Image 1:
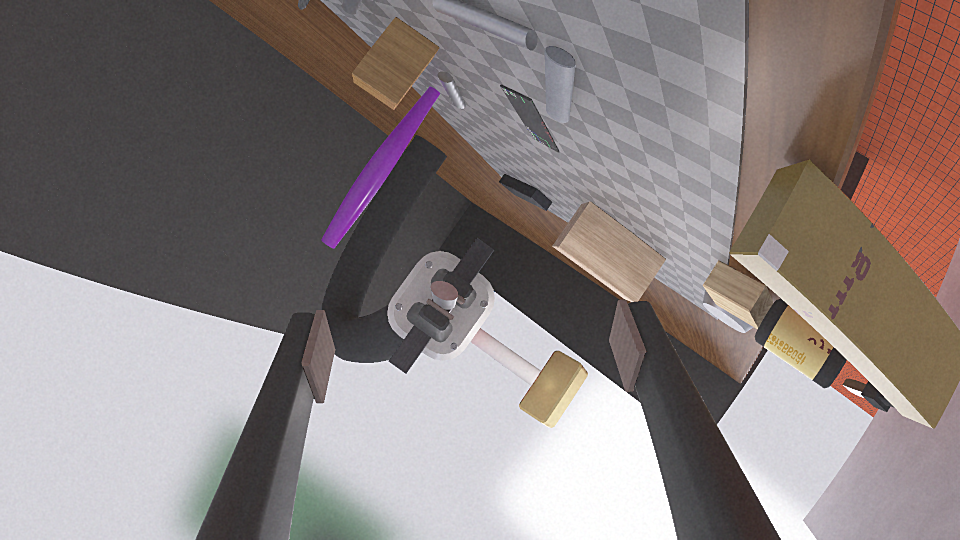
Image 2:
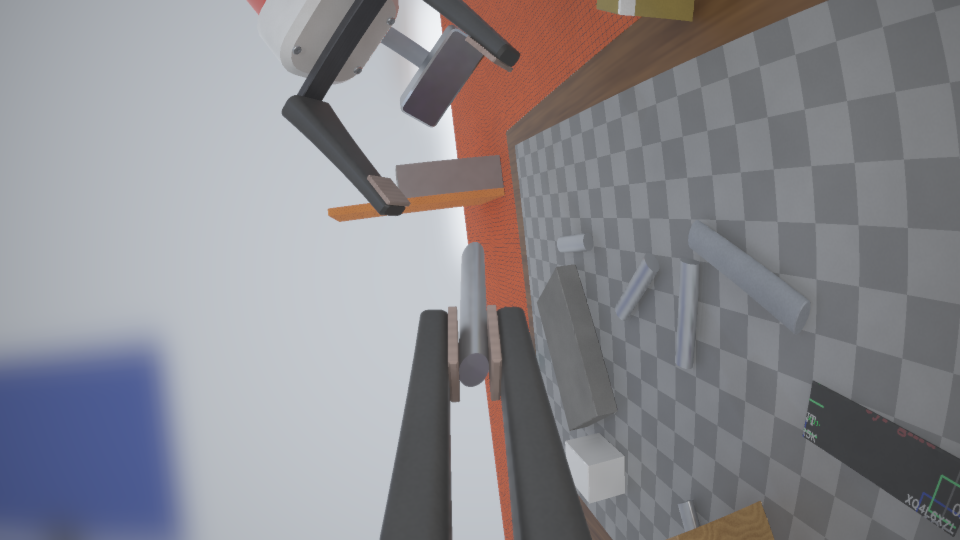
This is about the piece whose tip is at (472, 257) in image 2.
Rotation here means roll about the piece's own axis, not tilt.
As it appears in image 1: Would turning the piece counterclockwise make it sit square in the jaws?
no
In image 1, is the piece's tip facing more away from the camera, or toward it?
toward
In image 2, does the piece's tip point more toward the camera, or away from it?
away
